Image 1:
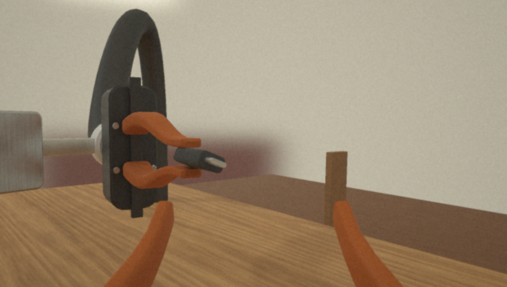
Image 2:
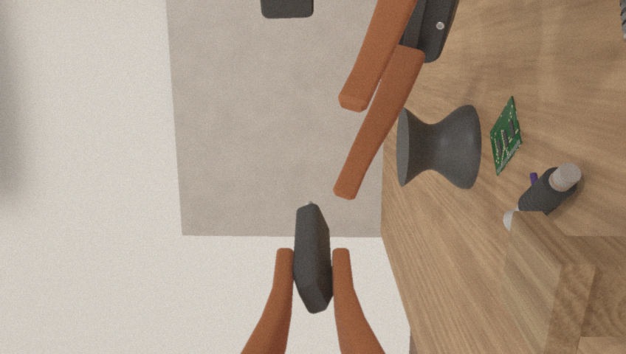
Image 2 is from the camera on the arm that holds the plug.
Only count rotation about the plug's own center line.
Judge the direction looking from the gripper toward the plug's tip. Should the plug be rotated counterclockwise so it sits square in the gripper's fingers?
no
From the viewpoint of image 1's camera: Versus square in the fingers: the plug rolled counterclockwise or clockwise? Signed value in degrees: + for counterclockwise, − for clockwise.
-22.6
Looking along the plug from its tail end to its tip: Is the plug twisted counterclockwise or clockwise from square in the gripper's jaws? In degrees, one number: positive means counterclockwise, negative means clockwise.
22.6
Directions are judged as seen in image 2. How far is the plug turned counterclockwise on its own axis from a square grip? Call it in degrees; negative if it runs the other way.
22.6
